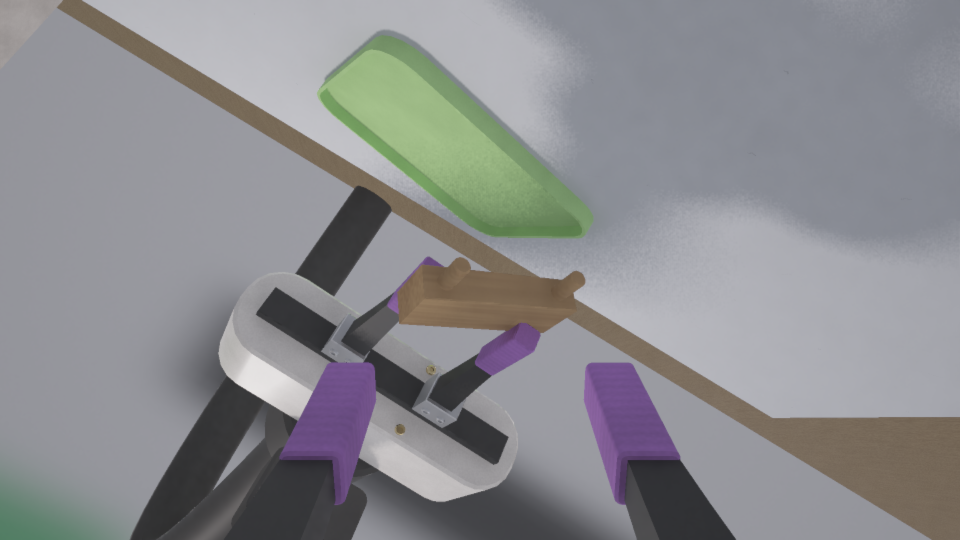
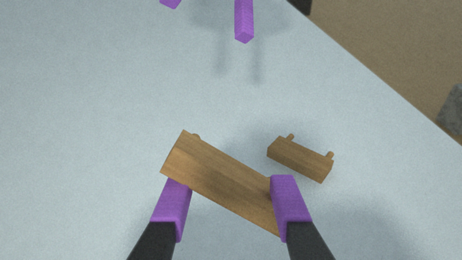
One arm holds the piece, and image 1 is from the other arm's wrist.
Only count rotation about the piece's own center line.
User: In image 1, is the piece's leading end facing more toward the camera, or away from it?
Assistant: toward

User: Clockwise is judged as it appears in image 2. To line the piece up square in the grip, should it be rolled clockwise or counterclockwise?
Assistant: counterclockwise

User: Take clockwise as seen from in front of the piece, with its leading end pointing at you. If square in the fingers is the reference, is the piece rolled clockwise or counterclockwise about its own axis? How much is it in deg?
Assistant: 32 degrees counterclockwise

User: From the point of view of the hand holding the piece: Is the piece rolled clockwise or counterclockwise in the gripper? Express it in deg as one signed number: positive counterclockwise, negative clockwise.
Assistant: -32

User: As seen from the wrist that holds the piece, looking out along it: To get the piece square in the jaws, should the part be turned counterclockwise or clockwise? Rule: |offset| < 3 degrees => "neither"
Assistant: counterclockwise
